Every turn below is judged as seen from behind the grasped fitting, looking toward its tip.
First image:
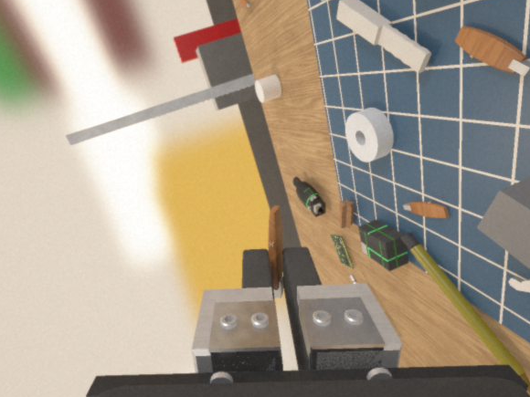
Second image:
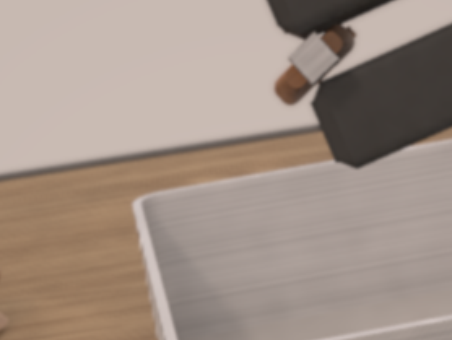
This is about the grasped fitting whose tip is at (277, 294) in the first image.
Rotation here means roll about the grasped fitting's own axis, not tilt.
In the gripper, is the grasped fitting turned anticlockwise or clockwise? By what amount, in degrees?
clockwise, 20°

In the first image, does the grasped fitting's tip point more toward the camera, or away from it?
away
